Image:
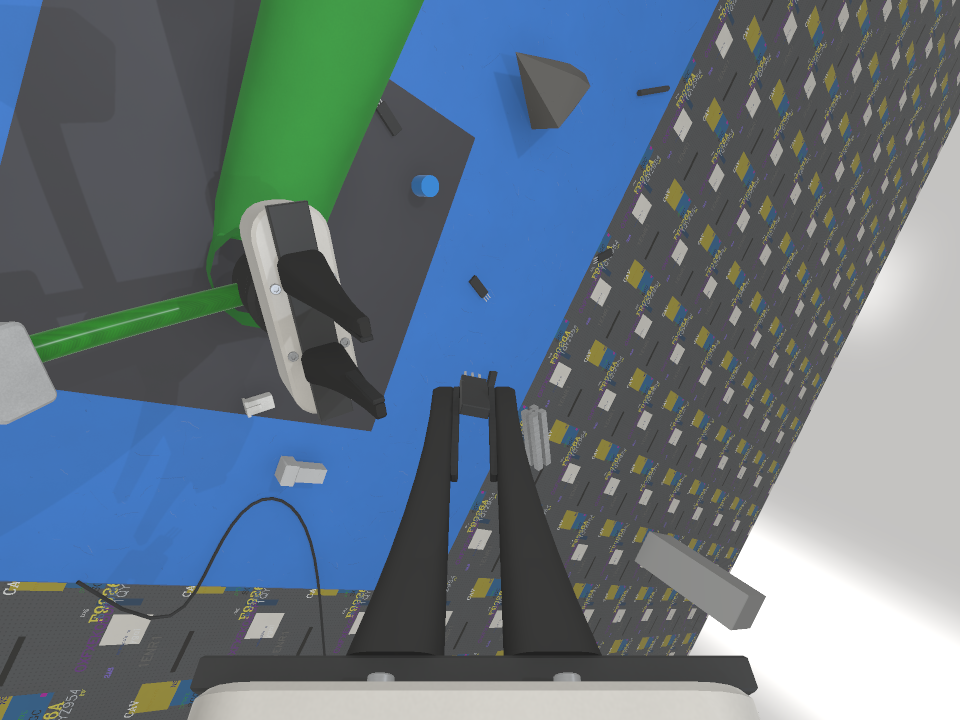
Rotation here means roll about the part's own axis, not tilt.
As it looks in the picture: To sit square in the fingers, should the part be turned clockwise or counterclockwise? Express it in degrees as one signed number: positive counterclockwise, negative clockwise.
+12.6

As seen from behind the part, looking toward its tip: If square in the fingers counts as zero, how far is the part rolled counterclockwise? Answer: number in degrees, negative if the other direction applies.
-12.6

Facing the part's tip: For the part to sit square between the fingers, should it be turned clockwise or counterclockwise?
Clockwise
